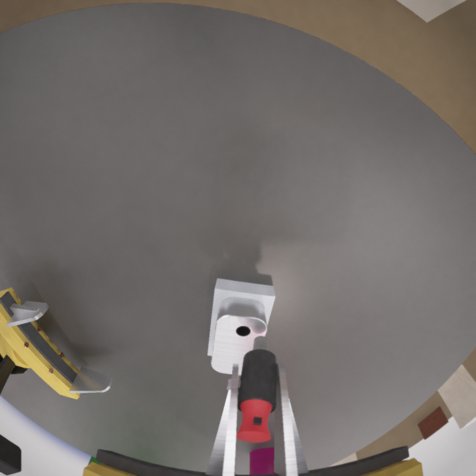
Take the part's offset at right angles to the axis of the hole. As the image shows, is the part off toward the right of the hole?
Yes

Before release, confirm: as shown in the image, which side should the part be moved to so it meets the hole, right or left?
Left

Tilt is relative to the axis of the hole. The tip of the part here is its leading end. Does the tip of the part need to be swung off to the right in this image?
No.

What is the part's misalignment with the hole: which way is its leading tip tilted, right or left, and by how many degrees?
Right, 5 degrees

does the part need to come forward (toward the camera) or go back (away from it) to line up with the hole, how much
forward, 2 mm
